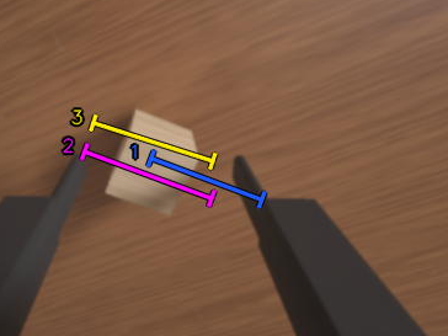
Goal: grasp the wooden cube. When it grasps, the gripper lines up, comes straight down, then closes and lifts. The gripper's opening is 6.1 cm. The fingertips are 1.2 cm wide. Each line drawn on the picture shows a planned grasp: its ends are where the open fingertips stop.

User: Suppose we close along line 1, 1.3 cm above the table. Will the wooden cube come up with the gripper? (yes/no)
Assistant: no
